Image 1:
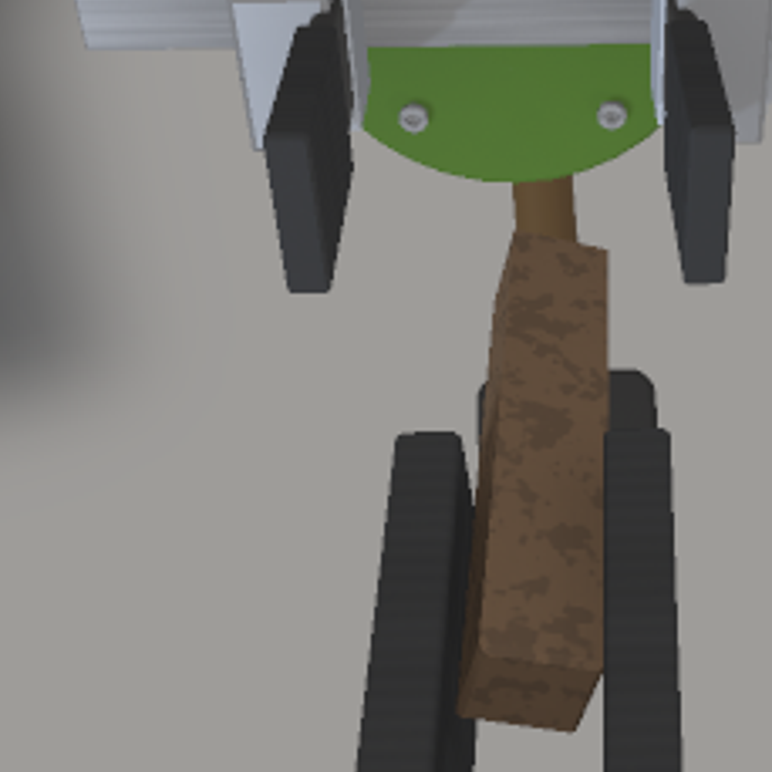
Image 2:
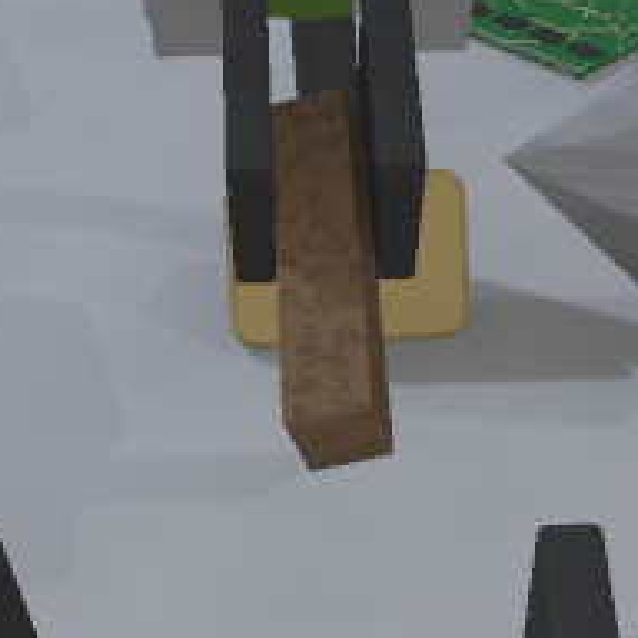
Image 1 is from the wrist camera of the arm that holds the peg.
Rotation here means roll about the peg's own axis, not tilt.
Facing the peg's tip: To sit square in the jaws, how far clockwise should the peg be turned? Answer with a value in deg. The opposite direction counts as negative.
17
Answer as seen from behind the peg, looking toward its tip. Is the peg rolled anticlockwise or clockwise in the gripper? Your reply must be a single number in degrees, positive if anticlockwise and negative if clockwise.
-17
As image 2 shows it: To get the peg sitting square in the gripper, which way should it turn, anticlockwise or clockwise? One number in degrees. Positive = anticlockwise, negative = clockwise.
-17
